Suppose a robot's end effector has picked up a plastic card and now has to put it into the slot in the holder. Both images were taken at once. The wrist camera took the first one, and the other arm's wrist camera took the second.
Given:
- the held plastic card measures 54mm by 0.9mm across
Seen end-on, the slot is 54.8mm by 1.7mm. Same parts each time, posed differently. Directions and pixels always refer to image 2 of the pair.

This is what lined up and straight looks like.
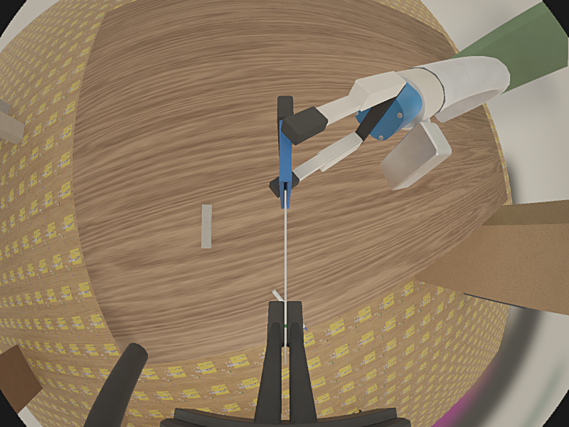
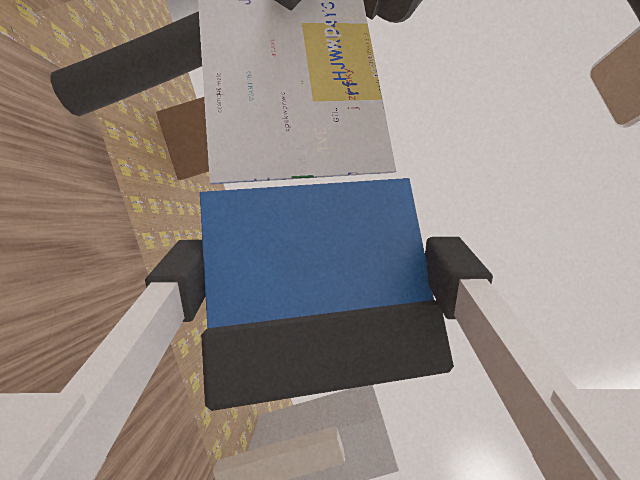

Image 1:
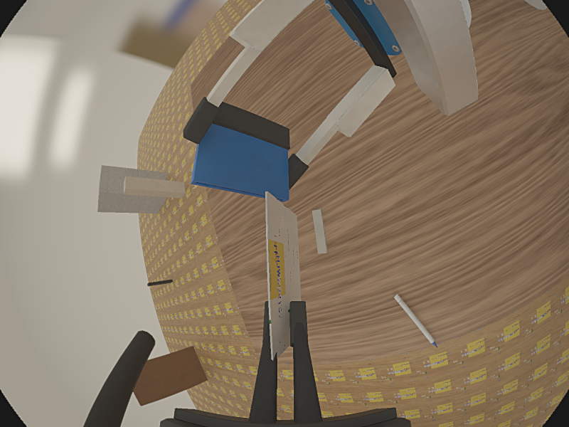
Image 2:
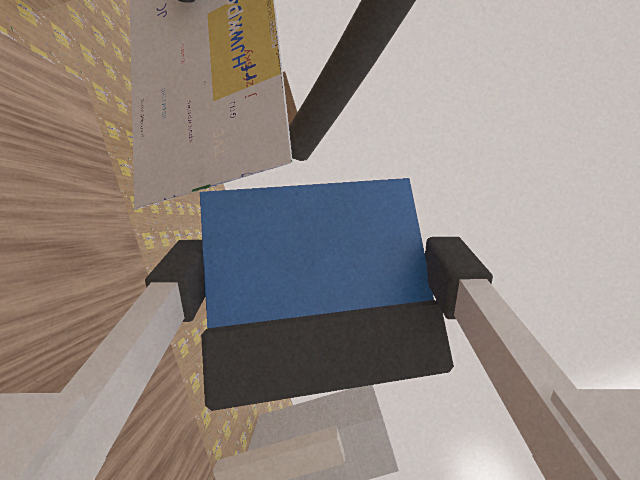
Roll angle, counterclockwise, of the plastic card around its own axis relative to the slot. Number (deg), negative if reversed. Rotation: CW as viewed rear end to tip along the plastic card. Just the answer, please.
-32
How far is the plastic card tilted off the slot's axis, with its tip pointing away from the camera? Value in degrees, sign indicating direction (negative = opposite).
+3
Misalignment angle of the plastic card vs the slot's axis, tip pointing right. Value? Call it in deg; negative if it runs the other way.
0
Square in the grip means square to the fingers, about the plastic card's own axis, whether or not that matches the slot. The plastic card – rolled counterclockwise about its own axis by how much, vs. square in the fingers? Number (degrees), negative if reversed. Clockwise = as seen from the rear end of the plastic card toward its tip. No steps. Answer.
+19

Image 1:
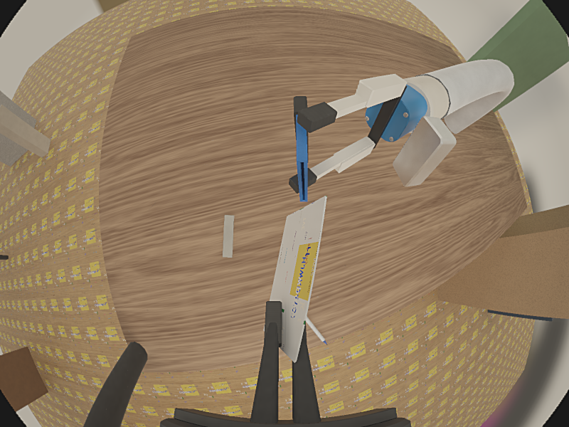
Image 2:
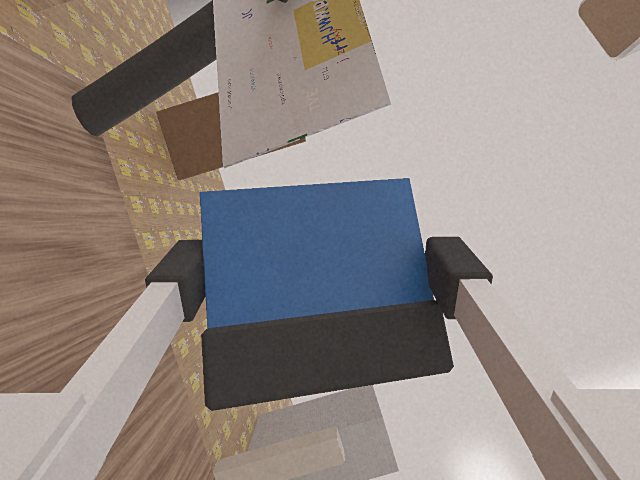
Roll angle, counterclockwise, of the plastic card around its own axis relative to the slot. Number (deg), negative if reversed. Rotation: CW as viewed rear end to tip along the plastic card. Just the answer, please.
-28
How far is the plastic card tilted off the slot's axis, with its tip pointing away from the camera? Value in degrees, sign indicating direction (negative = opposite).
-10
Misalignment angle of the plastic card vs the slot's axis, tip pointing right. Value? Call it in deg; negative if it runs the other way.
+2
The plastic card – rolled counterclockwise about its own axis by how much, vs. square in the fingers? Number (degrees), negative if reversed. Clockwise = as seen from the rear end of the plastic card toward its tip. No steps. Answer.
-22
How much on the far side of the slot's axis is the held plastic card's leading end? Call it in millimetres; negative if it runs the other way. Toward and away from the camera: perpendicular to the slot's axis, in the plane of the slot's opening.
0.0

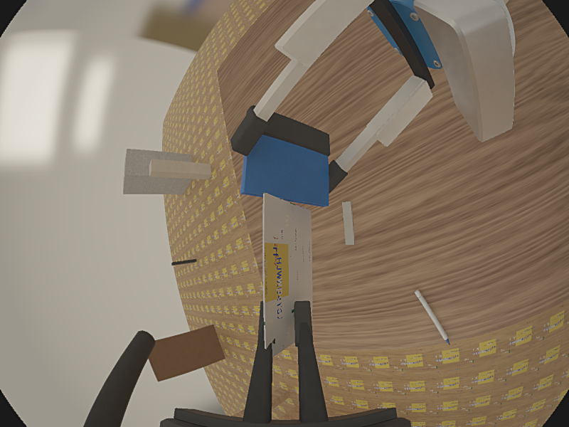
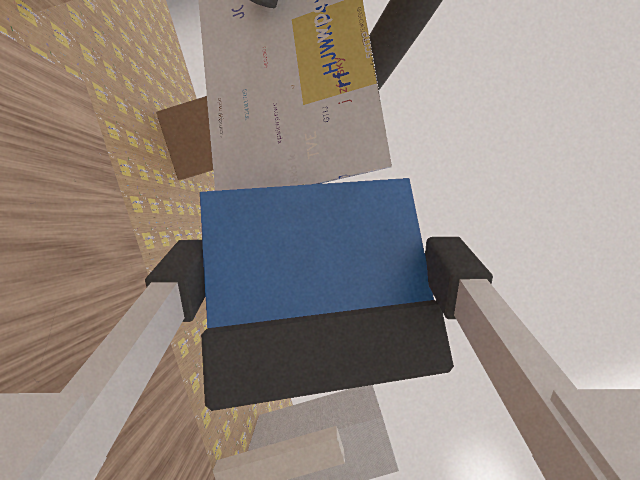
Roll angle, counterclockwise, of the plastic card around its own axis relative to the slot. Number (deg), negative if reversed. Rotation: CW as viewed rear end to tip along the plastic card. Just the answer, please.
-26
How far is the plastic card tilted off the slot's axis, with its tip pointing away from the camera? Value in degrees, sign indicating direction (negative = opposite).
+4
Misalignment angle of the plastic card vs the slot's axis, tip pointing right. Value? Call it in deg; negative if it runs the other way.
0
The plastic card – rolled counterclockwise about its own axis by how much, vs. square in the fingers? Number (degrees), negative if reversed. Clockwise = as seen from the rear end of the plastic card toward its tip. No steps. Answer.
+32
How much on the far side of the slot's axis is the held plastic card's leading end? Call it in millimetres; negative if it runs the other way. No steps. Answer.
+1.3
